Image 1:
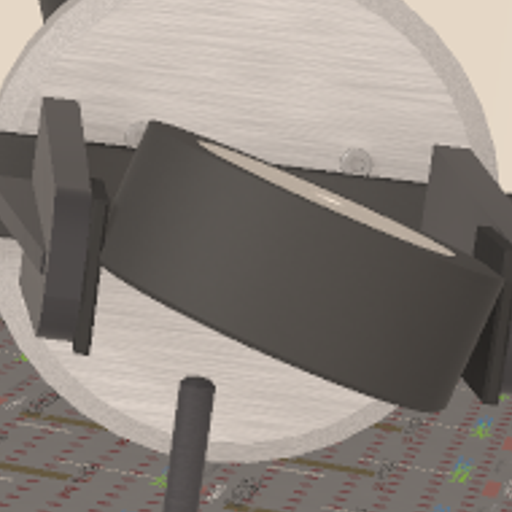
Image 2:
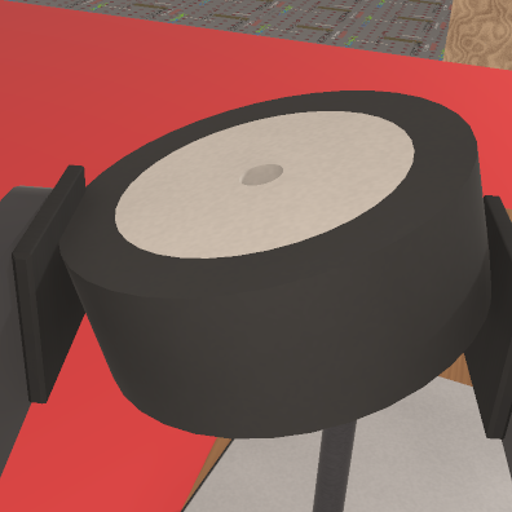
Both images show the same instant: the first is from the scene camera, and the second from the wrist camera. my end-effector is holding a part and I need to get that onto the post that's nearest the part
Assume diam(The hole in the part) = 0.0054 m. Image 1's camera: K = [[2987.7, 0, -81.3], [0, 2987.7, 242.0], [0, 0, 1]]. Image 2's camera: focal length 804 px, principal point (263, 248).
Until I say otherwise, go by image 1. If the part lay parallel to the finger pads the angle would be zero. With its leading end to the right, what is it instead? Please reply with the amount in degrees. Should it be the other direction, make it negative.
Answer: -17
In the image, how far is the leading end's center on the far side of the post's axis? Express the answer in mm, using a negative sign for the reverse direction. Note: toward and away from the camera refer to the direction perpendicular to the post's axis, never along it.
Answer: +1
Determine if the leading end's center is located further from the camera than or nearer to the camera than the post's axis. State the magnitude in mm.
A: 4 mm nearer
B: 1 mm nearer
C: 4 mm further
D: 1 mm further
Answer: D
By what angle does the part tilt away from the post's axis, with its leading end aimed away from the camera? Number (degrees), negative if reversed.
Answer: -3
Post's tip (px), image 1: (198, 378)
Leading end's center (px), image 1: (265, 332)
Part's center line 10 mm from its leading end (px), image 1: (297, 262)
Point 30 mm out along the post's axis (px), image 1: (229, 152)
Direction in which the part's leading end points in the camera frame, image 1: [-0.40, 0.91, 0.12]
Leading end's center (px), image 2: (295, 303)
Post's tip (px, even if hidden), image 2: (349, 349)
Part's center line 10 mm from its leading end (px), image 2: (278, 239)
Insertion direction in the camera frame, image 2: [-0.05, 0.86, 0.50]
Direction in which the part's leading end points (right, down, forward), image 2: [0.23, 0.84, 0.49]
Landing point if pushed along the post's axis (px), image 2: (291, 347)
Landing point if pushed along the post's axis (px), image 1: (258, 385)
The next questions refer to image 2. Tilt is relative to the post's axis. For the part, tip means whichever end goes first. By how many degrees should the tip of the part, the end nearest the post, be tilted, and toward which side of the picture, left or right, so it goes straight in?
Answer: 16° to the left
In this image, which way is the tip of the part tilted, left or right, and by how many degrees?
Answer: Right, 16 degrees
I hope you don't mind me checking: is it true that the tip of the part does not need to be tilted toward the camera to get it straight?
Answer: No
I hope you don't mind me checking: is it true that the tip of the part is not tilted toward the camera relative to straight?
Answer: Yes
